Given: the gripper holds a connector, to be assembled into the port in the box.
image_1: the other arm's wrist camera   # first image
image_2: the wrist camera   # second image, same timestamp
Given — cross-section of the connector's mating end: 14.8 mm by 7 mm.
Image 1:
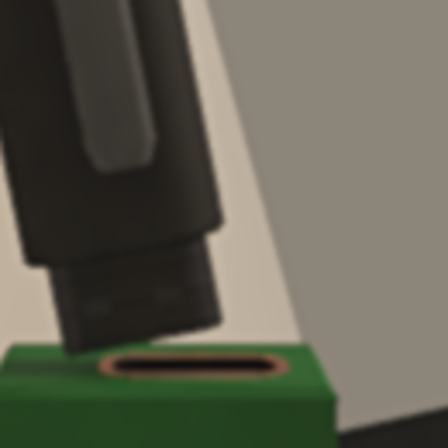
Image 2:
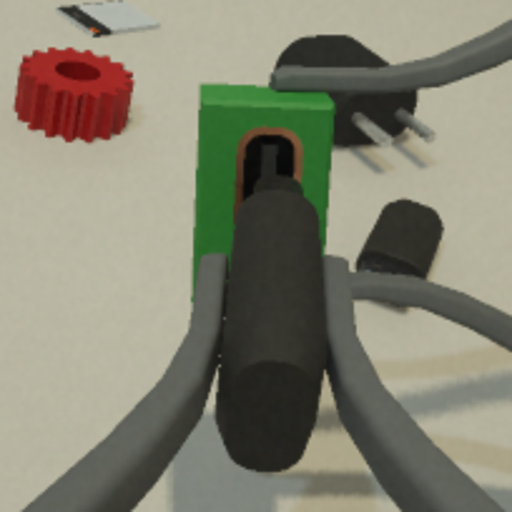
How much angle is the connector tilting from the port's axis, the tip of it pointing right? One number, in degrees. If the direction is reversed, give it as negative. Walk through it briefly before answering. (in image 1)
Tip at [144, 338]
10 mm back along its center line: [122, 231]
If it were straight, that would be at [144, 229]
The difference has a component of 22.0 px left
At about 11.07 px/mm, that's 22.0 / 11.07 = 2.0 mm
Its back end leans asin(2.0 / 10) = 12° that way, so its tip points right
=> 12
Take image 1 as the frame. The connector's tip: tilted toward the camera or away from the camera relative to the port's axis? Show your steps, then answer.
If it were straight, the connector would be seen about 78° from end-on
It's seen about 82° from end-on
Its back end leans 82 - 78 = 4° away from the camera, so its tip points toward the camera
=> toward
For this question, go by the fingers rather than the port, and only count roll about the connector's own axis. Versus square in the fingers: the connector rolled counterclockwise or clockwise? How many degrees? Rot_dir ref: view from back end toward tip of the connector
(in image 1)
6° clockwise
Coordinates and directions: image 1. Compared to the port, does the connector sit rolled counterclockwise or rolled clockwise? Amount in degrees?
3° clockwise
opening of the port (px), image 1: [193, 365]
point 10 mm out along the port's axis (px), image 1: [194, 258]
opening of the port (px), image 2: [268, 185]
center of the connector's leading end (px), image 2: [274, 221]
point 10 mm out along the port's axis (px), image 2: [272, 203]
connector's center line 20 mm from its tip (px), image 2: [272, 295]
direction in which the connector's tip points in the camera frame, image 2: [0.00, -0.37, 0.93]
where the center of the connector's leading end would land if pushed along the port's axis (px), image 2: [272, 216]
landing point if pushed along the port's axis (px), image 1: [144, 367]
